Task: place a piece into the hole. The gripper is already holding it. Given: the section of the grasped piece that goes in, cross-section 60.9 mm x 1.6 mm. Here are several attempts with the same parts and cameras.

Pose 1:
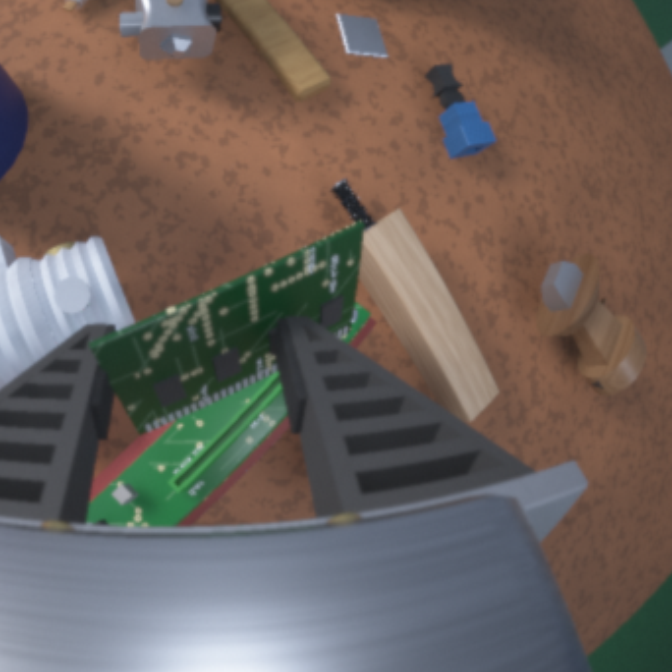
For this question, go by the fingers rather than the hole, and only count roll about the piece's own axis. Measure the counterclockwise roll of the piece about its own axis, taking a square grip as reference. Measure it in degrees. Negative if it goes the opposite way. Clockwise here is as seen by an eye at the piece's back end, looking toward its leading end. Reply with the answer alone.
23
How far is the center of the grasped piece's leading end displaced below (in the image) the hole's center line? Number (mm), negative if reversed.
-4
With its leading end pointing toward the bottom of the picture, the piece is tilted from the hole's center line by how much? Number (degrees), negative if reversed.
20
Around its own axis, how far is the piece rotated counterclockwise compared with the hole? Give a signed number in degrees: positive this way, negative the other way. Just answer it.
-18

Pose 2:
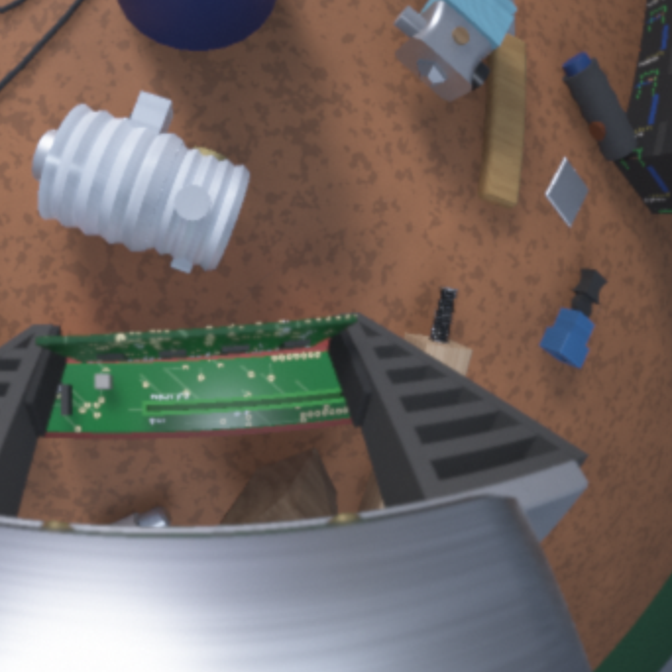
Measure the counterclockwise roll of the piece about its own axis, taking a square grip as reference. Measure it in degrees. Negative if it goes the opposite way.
2
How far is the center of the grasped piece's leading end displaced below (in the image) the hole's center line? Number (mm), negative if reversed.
-13
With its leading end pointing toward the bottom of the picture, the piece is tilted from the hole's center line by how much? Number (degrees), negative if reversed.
0
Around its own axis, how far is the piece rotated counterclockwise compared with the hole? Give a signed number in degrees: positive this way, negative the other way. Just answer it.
1

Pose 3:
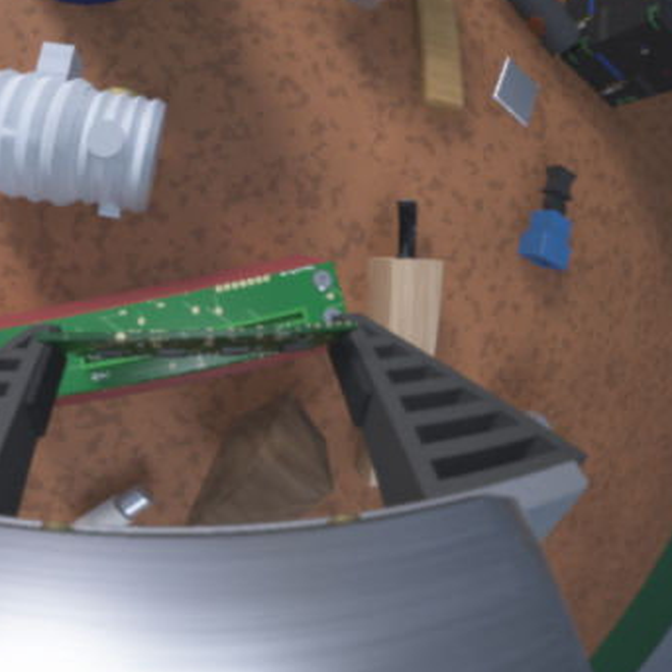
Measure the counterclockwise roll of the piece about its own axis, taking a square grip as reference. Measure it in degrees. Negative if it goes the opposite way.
0
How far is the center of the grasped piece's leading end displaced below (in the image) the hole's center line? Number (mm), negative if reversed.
4
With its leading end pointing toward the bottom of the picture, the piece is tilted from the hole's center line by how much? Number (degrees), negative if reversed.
0
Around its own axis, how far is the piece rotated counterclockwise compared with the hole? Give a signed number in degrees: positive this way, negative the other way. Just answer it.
-10

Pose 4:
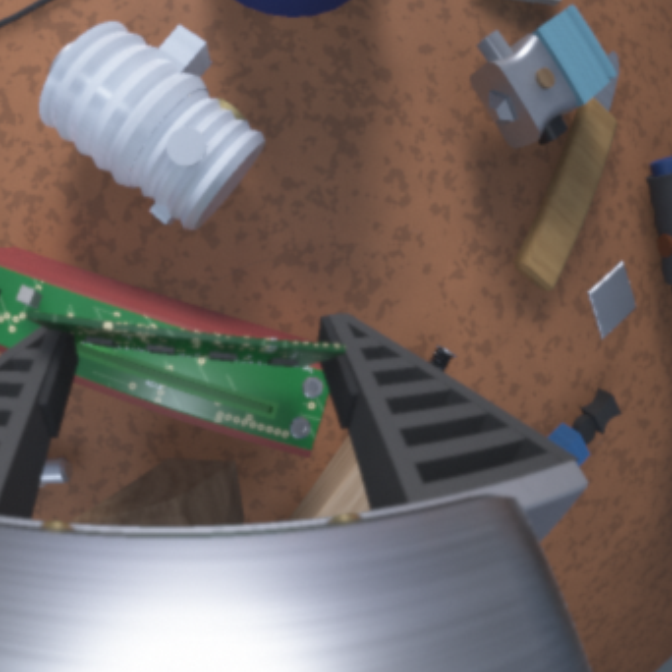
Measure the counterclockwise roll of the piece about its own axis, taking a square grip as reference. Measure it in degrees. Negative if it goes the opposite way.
-8
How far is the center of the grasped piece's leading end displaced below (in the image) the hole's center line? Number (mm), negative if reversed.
-6
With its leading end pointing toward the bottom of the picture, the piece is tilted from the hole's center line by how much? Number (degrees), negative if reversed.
0
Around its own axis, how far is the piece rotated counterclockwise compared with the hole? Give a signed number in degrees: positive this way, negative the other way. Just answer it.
12

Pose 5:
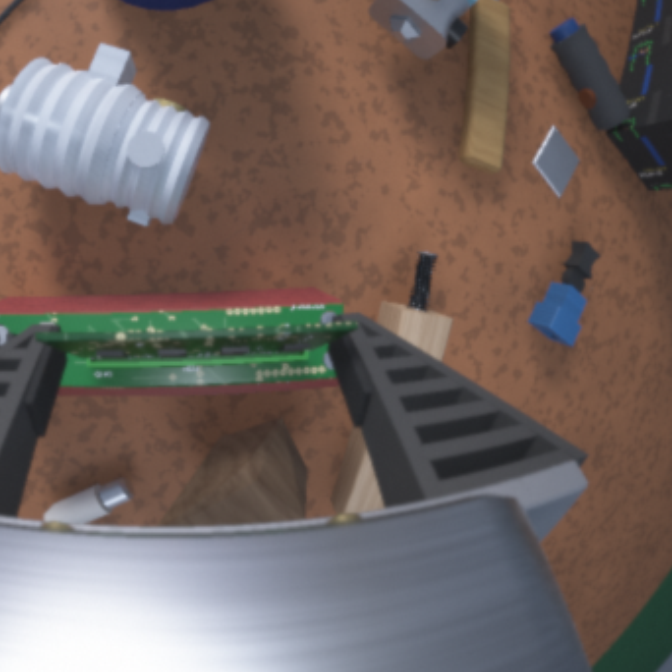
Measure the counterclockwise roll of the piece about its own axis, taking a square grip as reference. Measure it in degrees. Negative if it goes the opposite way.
0
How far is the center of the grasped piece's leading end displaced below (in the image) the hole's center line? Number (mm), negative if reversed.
0
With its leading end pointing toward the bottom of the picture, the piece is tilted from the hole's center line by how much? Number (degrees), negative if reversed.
0
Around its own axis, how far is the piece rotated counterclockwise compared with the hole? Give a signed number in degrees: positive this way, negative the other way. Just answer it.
0

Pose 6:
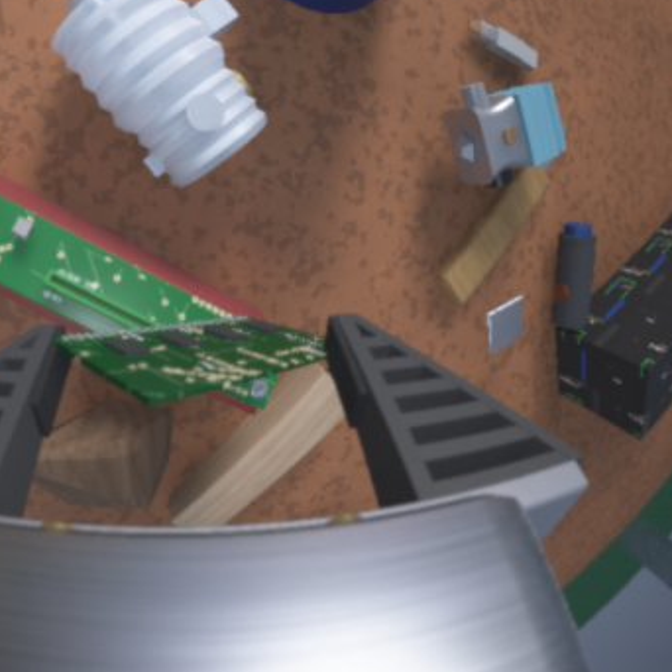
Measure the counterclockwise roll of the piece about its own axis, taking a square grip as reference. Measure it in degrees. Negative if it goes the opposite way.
-8
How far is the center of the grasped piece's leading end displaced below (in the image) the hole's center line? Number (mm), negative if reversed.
0
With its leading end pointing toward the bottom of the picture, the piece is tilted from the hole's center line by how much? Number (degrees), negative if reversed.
-12
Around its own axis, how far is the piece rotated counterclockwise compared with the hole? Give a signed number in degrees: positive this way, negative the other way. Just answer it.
28
